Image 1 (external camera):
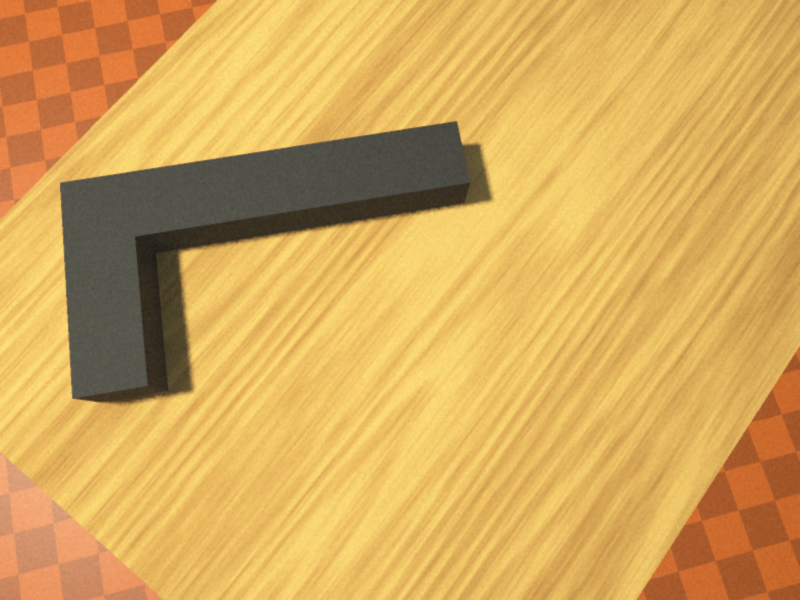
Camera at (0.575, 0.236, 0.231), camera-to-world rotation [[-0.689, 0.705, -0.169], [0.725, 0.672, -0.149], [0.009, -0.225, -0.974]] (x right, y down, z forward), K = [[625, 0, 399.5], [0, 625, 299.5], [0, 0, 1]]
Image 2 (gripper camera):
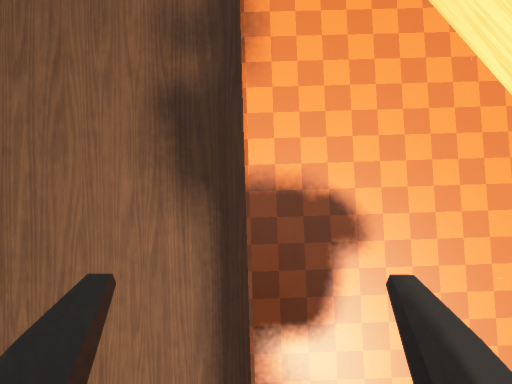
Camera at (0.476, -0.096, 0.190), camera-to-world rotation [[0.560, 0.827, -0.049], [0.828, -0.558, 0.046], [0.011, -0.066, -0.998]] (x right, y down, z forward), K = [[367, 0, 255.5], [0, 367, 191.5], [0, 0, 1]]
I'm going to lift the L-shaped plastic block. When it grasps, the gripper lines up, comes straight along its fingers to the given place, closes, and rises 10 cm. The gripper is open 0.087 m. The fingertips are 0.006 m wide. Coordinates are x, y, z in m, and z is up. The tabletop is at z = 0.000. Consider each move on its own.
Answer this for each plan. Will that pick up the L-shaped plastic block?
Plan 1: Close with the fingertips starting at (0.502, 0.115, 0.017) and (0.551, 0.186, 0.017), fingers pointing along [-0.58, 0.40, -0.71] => Yes
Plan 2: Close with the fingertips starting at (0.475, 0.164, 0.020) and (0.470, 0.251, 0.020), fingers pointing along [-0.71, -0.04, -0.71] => No
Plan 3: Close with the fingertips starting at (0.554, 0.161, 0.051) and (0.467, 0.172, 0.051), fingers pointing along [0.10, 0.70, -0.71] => No
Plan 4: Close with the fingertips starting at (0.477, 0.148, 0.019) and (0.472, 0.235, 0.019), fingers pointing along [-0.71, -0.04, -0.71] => No
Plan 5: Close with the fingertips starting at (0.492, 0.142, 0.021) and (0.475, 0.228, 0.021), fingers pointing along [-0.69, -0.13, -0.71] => No
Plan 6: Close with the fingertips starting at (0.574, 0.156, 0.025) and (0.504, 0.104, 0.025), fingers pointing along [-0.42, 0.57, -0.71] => No
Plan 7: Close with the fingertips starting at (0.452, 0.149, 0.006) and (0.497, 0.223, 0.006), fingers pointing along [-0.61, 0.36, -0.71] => Yes
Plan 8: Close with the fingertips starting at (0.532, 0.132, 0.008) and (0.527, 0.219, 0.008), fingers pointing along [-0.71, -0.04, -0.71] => No
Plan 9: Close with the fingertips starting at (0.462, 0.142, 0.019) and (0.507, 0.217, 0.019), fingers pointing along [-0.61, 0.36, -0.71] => Yes
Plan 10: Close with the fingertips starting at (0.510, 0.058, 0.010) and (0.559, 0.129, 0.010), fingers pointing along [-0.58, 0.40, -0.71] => No
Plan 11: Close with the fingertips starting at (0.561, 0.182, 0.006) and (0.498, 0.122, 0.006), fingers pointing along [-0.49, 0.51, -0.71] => Yes
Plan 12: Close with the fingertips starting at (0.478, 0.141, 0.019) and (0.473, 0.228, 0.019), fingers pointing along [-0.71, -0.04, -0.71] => No
